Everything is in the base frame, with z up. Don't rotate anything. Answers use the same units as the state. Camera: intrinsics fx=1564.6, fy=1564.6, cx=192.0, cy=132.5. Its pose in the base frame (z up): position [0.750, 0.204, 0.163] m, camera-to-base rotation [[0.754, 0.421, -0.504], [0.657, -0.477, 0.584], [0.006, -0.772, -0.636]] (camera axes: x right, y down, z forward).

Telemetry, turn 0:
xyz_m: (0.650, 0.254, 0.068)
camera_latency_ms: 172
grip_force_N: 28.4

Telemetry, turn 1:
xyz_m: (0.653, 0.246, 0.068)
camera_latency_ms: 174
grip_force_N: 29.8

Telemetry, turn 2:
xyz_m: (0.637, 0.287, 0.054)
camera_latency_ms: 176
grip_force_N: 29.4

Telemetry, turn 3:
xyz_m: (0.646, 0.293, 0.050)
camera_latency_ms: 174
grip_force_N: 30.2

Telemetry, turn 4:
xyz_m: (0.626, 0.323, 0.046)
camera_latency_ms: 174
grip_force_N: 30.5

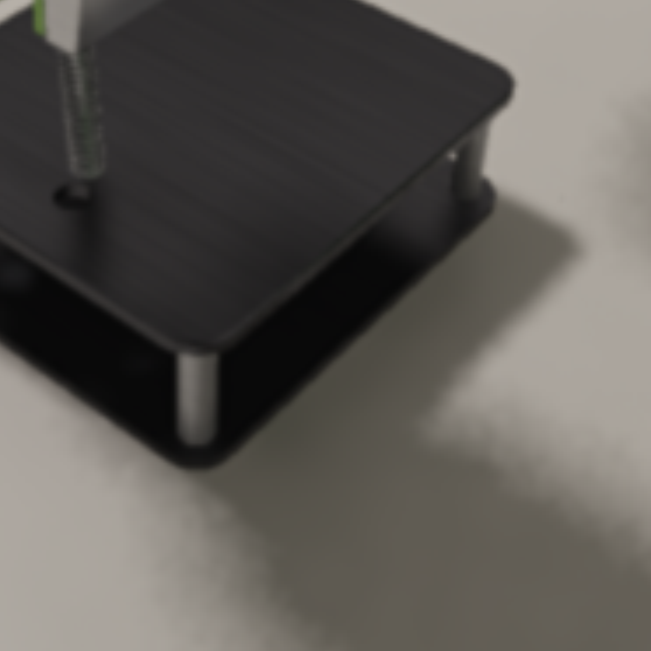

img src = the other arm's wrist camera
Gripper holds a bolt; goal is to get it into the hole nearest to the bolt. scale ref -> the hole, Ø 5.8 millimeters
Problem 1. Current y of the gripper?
0.323

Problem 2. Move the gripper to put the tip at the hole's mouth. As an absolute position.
(0.627, 0.319, 0.044)

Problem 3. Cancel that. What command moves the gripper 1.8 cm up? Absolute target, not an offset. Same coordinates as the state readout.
(0.626, 0.323, 0.064)

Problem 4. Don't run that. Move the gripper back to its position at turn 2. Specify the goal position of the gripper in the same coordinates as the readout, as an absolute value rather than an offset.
(0.637, 0.287, 0.054)
